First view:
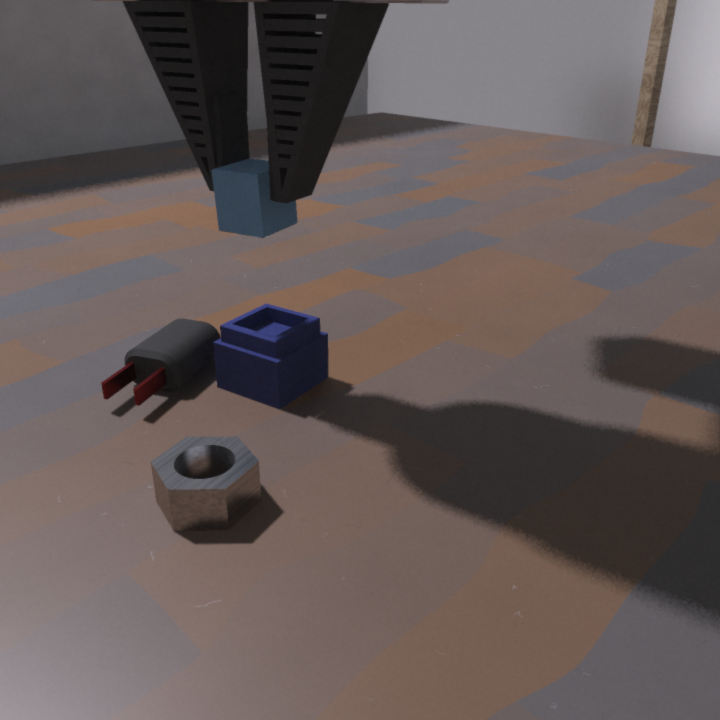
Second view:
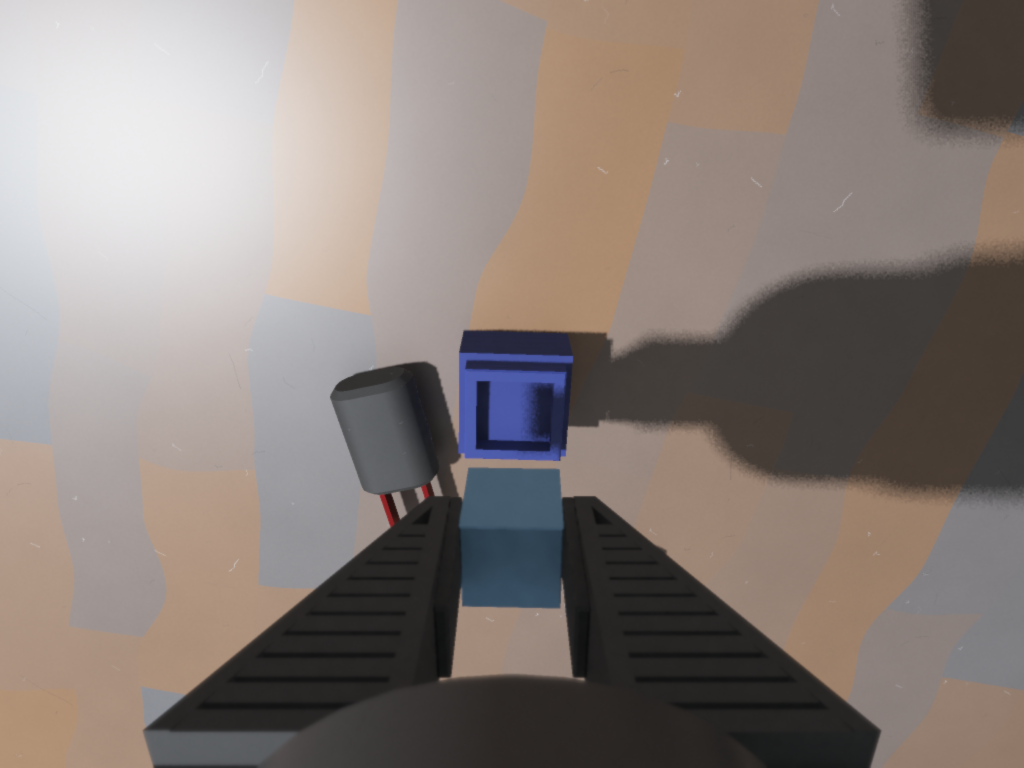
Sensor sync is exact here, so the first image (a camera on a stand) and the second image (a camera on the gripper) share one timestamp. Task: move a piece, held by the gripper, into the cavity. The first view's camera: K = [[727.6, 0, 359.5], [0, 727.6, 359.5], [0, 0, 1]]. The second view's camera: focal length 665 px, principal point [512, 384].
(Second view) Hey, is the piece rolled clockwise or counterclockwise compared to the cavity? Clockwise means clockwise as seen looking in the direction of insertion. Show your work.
Across its leading end, its midline runs from [469, 504] to [558, 505]
Matched to the cavity, that would run from [469, 503] to [558, 507]
So it's rolled about 2° counterclockwise
Answer: counterclockwise
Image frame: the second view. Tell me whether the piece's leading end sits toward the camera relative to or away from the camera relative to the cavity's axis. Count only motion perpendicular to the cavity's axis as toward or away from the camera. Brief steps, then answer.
The second view: leading end at [513, 505], cavity at [514, 417]
The first view: leading end at [258, 227], cavity at [270, 321]
Let g be the gap along the axis, d the offset away from the second view's camera, and s the offset to the right in the second view
s ≈ -0.2 mm
In the second view it looks 18.4 mm out along the axis: 0.44 g + 0.9 d = 18.4
In the first view it looks 31.3 mm out along the axis: 0.92 g - 0.3 d - 0.24 s = 31.3
Solving: g = 35.0 mm, d = 3.3 mm
Answer: away
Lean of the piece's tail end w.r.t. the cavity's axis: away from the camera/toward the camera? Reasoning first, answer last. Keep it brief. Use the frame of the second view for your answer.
If it were straight, the piece would be seen about 33° from end-on
It's seen about 35° from end-on
Its tail end leans 35 - 33 = 2° away from the camera, so its leading end points toward the camera
Answer: away
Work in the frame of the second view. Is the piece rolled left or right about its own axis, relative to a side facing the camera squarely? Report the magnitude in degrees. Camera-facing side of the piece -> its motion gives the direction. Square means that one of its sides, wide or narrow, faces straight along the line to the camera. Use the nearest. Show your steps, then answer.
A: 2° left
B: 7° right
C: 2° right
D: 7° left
Across its leading end, its midline runs from [469, 504] to [558, 505]
Square to the camera, that would run from [469, 503] to [558, 507]
So it's rolled about 2° left
Answer: A
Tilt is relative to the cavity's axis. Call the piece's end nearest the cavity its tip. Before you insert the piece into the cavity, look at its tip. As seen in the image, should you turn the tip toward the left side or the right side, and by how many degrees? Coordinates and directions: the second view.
The left side, 2 degrees
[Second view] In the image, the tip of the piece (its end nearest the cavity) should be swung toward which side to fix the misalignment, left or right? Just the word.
left
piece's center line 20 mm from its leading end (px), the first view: [252, 166]
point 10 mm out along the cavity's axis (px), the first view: [269, 294]
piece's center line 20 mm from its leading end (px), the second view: [511, 569]
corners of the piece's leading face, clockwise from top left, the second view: [468, 466], [559, 467], [557, 541], [470, 540]
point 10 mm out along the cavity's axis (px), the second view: [514, 435]
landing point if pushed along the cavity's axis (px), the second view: [513, 429]
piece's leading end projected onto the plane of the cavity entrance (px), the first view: [264, 324]
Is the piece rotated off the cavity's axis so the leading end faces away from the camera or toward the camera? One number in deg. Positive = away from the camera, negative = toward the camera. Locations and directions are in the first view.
0
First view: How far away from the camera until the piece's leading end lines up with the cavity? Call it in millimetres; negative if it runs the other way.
2.6
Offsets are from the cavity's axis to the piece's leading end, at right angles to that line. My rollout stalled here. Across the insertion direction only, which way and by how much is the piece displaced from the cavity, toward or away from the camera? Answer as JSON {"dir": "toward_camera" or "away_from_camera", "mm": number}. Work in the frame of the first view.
{"dir": "toward_camera", "mm": 2.6}
